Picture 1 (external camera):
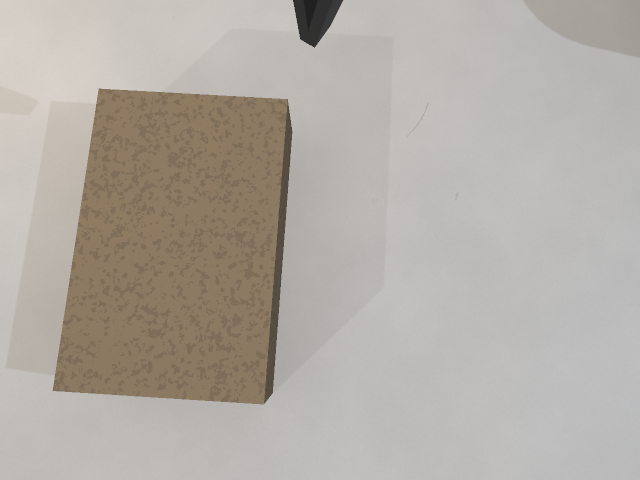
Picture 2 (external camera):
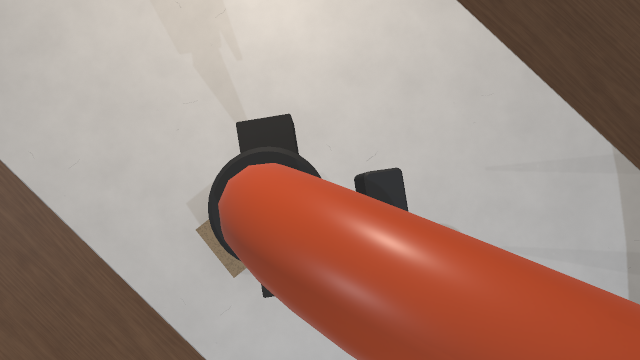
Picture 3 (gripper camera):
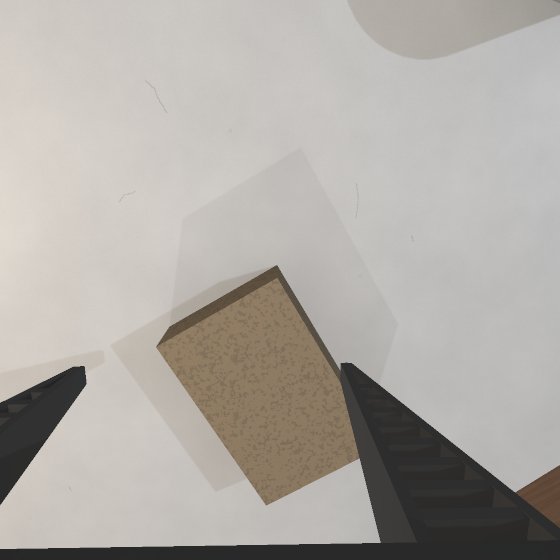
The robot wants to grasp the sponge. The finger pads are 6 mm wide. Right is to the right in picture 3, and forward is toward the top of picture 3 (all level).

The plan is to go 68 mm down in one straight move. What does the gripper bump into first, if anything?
Nothing
